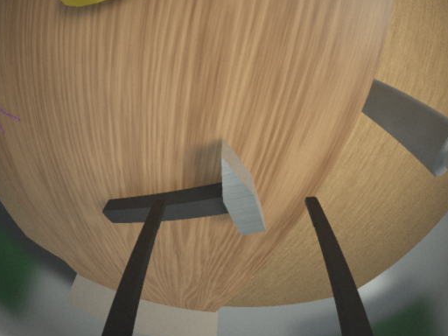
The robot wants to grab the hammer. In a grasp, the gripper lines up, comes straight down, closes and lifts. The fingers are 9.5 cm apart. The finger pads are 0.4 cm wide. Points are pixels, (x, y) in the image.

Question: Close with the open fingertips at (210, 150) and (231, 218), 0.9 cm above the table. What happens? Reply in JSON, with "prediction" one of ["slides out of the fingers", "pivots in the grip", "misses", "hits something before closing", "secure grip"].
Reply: {"prediction": "secure grip"}
